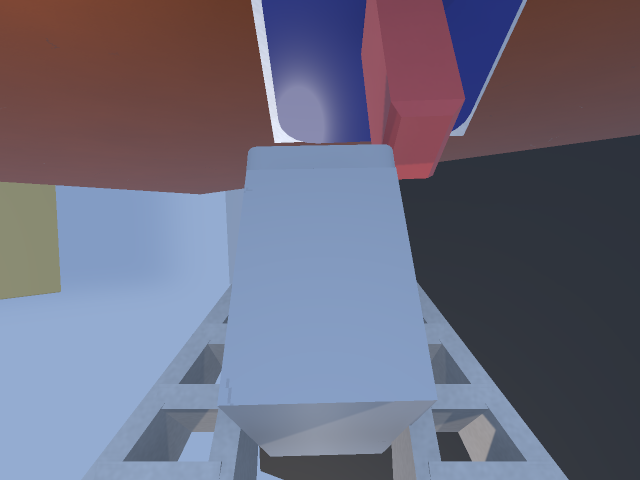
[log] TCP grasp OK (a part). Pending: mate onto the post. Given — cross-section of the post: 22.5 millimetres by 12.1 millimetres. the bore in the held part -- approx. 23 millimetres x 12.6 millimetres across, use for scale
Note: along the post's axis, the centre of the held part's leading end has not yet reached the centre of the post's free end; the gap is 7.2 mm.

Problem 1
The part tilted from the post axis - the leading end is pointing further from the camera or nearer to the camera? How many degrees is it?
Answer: Further, 8 degrees
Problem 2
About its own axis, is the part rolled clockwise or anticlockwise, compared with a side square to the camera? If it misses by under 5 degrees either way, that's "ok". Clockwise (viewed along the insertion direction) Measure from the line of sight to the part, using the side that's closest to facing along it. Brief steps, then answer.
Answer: Across its leading end, its midline runs from (260, 208) to (381, 206)
Square to the camera, that would run from (260, 208) to (381, 206)
So it's rolled about 0°
Answer: ok
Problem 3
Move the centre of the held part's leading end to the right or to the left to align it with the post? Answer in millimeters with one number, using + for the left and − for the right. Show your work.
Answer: Leading end at (321, 207), post at (415, 151)
Gap along the axis ≈ 7.2 mm
Pushed straight on, it lands at (319, 175)
Its miss has a component of 98.4 px to the left
Scale that way ≈ 5.3 px/mm
Offset = 98.4 / 5.3 = 18.6 mm
Answer: -18.6
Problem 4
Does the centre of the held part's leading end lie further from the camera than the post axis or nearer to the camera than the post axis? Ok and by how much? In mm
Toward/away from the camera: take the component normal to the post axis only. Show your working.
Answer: Leading end at (321, 207), post at (415, 151)
Gap along the axis ≈ 7.2 mm
Pushed straight on, it lands at (319, 175)
Its miss has a component of 11.8 px further from the camera
Scale that way ≈ 2.97 px/mm
Offset = 11.8 / 2.97 = 4.0 mm
Answer: Further, 4.0 mm
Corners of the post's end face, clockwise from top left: (401, 117), (453, 115), (427, 178), (385, 179)
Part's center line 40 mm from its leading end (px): (326, 437)
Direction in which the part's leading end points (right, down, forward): [-0.02, -0.85, 0.53]
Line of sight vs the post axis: 56 degrees
